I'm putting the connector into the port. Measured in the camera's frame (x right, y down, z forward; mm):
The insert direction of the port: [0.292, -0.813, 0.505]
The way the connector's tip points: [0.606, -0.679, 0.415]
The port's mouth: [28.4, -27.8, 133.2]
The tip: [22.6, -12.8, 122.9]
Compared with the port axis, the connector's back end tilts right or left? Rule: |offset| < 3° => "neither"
left
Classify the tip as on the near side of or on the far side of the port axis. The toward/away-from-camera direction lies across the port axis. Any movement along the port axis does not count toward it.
near side
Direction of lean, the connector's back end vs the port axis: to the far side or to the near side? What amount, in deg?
0°
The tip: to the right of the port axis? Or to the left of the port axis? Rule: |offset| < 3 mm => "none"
none
